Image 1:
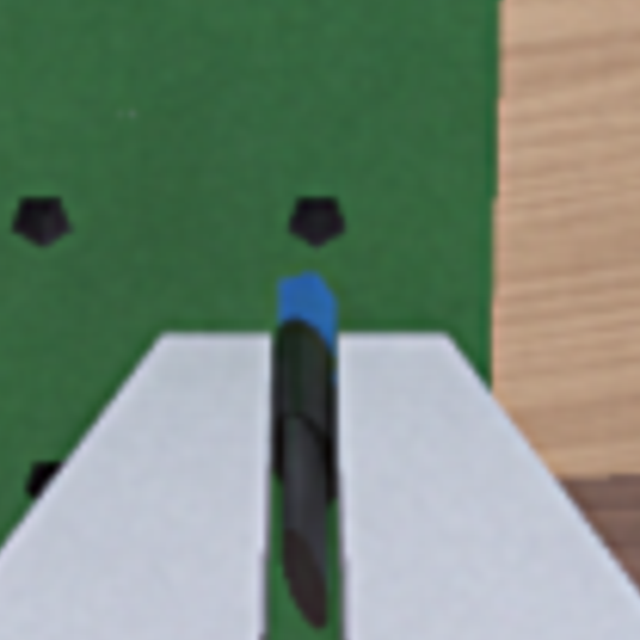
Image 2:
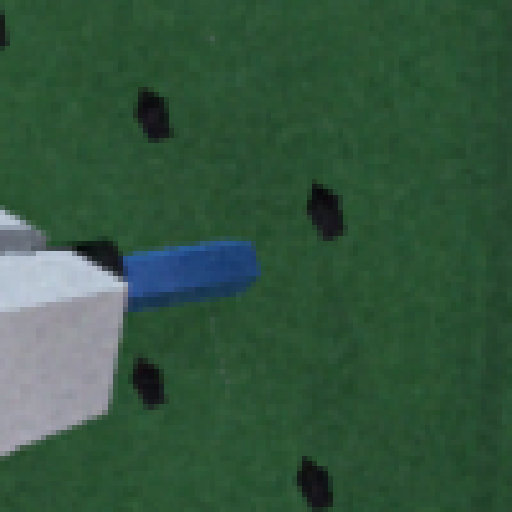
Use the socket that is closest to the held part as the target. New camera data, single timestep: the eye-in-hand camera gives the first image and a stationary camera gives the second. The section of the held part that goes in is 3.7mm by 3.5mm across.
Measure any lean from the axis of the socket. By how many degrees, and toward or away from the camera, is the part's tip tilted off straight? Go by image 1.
11 degrees, away from the camera.
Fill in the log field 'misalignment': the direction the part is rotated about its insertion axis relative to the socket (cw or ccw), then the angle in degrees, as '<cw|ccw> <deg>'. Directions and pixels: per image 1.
ccw 17
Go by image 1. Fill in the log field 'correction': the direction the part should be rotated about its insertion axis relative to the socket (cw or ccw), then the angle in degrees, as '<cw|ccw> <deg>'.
cw 17
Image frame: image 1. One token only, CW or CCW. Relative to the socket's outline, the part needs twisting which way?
CW
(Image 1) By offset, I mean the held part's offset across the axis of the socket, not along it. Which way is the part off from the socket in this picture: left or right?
left
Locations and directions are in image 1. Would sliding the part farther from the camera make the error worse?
Yes
